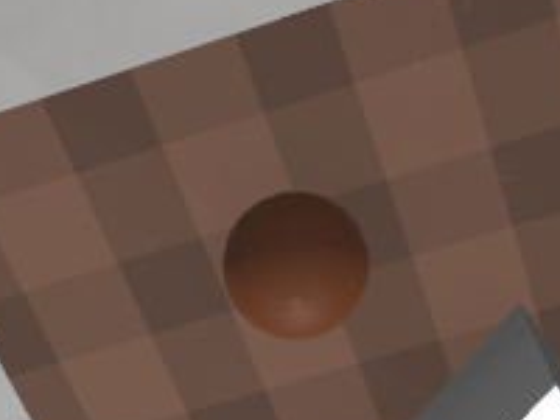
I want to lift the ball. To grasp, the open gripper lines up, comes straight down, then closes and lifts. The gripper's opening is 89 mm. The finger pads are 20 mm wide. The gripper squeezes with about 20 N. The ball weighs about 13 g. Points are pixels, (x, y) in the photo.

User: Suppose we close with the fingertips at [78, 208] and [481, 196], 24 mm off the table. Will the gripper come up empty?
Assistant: Yes.
